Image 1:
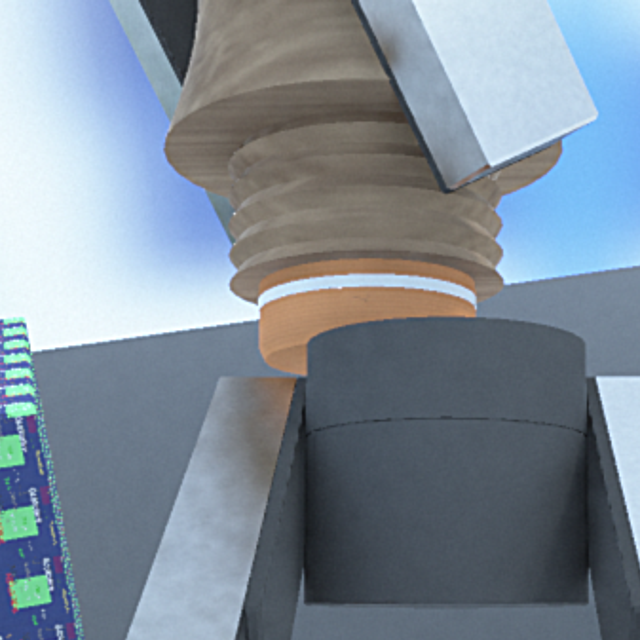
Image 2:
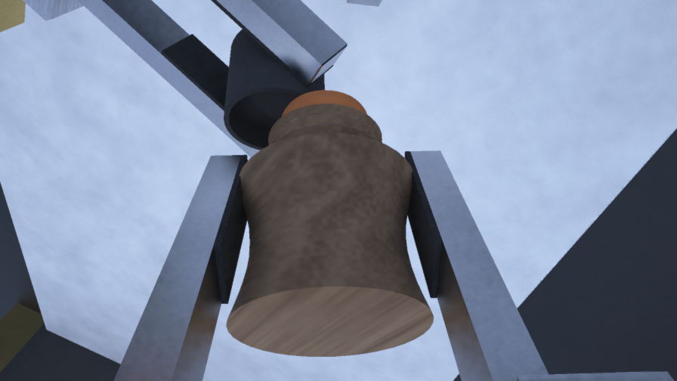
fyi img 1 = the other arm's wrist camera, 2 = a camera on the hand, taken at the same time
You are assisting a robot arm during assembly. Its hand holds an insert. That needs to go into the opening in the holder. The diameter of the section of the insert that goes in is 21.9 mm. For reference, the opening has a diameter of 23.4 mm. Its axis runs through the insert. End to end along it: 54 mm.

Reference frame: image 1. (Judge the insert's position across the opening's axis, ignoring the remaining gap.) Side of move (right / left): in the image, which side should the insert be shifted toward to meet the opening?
Right

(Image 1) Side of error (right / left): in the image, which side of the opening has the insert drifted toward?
Left

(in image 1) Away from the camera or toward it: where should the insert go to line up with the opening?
Toward it
